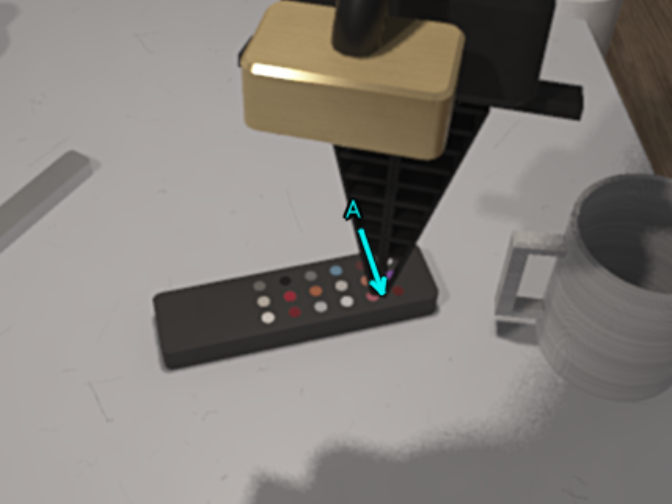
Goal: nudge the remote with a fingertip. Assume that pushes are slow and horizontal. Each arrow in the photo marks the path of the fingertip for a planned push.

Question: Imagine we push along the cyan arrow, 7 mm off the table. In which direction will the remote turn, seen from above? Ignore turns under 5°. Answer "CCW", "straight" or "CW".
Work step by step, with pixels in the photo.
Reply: The push goes from (361, 230) to (382, 292).
In the photo, it goes mostly down.
The center of mass is at (296, 304).
The push's line passes right of the center of mass.
Pushing down, right of the center of mass, turns it clockwise.
Answer: CW
